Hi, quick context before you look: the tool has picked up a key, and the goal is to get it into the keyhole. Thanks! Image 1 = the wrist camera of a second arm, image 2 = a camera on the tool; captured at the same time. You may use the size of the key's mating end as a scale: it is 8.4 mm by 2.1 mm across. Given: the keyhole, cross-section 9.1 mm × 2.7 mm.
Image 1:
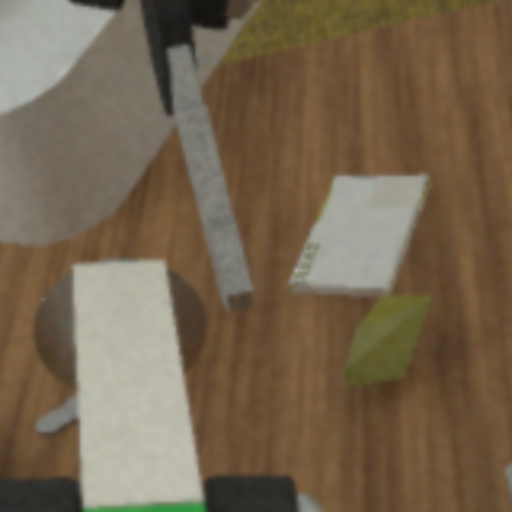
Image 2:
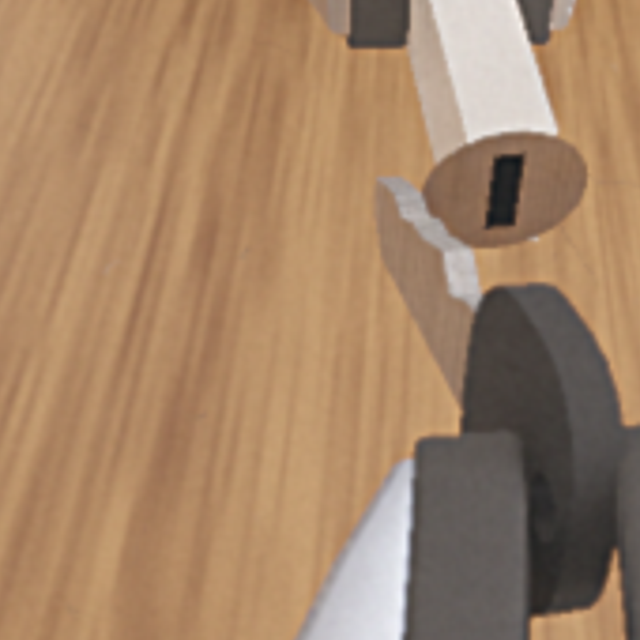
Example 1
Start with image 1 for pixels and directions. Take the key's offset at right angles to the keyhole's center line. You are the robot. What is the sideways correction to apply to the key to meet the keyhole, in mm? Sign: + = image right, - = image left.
-10 mm
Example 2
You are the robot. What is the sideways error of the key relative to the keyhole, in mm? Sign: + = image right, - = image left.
+10 mm
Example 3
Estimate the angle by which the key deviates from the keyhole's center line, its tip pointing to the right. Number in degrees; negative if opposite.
2.7
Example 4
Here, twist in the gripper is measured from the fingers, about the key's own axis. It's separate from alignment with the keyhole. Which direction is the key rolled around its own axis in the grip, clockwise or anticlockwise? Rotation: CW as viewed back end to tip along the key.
clockwise
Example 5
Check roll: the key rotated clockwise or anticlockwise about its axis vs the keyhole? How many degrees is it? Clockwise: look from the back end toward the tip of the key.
clockwise, 7.4 deg
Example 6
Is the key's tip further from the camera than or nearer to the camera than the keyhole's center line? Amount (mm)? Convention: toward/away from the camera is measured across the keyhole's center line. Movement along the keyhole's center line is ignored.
nearer, 1 mm
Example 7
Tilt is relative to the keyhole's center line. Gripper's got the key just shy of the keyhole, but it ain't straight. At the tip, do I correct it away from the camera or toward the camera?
Toward
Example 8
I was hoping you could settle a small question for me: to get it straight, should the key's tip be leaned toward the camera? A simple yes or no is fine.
Yes
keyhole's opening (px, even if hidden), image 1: (120, 331)
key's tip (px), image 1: (240, 301)
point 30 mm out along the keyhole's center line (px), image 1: (104, 160)
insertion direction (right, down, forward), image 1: [0.06, 0.60, -0.79]
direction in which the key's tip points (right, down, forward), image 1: [0.16, 0.84, -0.52]
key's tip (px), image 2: (387, 191)
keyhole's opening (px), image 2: (504, 191)
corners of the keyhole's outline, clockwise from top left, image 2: (493, 155), (526, 152), (514, 225), (484, 228)
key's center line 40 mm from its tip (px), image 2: (565, 500)
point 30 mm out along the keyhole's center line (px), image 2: (592, 504)
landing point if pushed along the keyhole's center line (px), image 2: (386, 186)
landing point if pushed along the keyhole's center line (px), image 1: (241, 305)
